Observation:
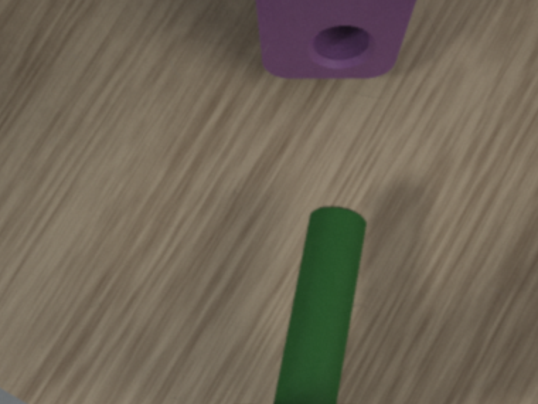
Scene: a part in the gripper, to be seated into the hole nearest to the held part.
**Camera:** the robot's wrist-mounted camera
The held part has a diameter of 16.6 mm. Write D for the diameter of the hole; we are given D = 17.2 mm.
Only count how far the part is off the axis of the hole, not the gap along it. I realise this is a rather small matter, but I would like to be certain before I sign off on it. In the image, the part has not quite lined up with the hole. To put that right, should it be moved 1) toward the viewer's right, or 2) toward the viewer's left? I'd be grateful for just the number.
1

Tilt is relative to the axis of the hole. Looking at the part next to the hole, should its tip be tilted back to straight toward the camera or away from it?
Its tip should be tilted back toward the camera.

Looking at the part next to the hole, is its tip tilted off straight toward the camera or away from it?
Its tip is tilted off away from the camera.

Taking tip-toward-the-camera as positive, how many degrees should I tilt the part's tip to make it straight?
8 degrees

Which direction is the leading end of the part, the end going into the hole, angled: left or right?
right

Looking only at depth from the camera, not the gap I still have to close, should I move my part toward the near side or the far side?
Toward the far side.

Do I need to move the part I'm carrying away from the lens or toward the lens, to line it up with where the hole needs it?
I need to move it away from the lens.

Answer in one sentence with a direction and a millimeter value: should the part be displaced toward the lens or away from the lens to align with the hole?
It should be displaced 1.8 mm away from the lens.
